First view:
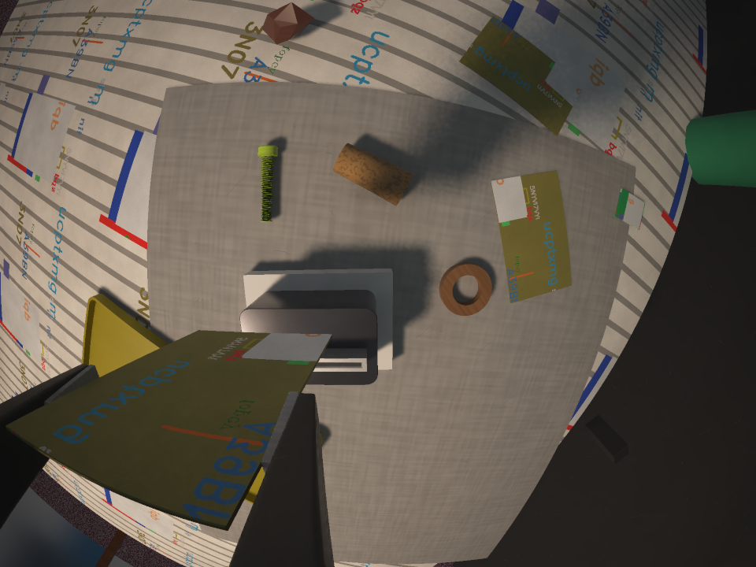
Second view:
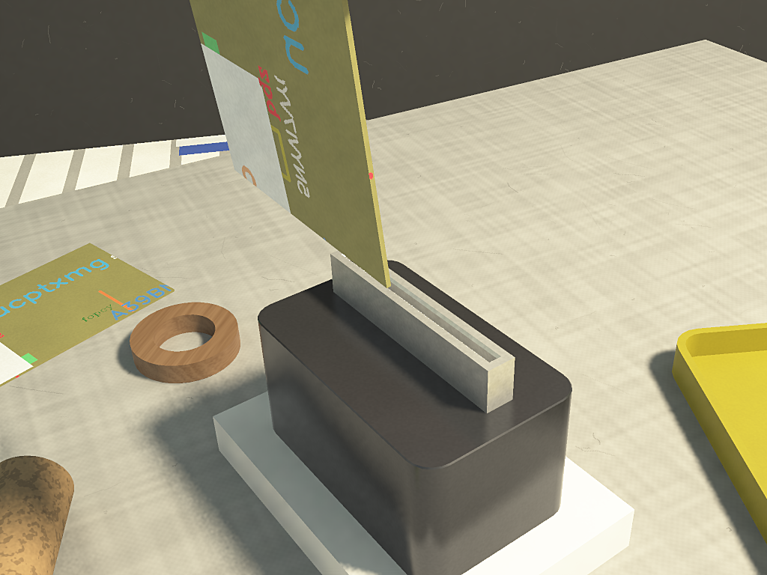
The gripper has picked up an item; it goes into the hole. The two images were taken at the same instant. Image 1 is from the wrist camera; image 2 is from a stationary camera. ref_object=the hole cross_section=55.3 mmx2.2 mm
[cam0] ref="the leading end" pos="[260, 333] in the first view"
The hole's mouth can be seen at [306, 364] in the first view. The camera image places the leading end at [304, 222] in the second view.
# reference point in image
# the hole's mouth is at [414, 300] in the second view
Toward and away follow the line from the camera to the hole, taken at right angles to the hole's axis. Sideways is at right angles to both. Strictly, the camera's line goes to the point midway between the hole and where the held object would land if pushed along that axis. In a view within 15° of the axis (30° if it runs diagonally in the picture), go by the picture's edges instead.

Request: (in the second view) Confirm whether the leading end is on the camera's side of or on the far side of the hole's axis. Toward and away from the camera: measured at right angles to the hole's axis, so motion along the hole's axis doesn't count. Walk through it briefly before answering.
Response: The second view: leading end at [304, 222], hole at [414, 300]
The first view: leading end at [260, 333], hole at [306, 364]
Let g be the gap along the axis, d the offset away from the second view's camera, and s the offset to the right in the second view
s ≈ -21.9 mm
In the second view it looks 15.3 mm out along the axis: 0.82 g + 0.56 d + 0.04 s = 15.3
In the first view it looks -19.8 mm across the axis (right is positive): 0.99 d - 0.17 s = -19.8
Solving: g = 36.0 mm, d = -23.8 mm
Answer: Camera's side
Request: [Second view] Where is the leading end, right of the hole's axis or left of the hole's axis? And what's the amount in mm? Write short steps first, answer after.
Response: Leading end at [304, 222], hole at [414, 300]
Gap along the axis ≈ 35.7 mm
Pushed straight in, it lands at [319, 370]
Its miss has a component of 98.4 px left
Scale that way ≈ 4.5 px/mm
Offset = 98.4 / 4.5 = 21.9 mm
Answer: 21.9 mm left
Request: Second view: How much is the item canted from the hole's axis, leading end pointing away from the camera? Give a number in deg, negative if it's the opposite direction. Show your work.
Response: Leading end at [304, 222]
30 mm back along its center line: [273, 78]
If it were straight, that would be at [289, 69]
The difference has a component of 6.3 px towards the camera
At about 2.1 px/mm, that's 6.3 / 2.1 = 3.0 mm
Its back end leans asin(3.0 / 30) = 6° that way, so its leading end points away from the camera
Answer: +6
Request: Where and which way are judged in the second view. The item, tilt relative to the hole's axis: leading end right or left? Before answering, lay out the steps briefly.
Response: Leading end at [304, 222]
30 mm back along its center line: [273, 78]
If it were straight, that would be at [289, 69]
The difference has a component of 15.8 px left
At about 5.9 px/mm, that's 15.8 / 5.9 = 2.7 mm
Its back end leans asin(2.7 / 30) = 5° that way, so its leading end points right
Answer: Right
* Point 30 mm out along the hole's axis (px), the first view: [293, 397]
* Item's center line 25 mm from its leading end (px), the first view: [231, 354]
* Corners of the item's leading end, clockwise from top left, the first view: [201, 330], [328, 333], [328, 336], [202, 332]
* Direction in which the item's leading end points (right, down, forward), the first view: [0.01, -0.10, 0.99]
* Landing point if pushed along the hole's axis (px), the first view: [284, 305]
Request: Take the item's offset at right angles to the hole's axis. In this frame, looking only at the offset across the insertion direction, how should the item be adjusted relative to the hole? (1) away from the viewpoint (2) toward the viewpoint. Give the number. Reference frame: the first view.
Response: 1
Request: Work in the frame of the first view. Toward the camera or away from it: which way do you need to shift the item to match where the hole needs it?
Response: Away
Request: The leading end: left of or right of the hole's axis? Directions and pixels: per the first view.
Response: Left
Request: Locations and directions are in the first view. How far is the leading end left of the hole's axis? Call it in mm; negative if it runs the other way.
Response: +23.3
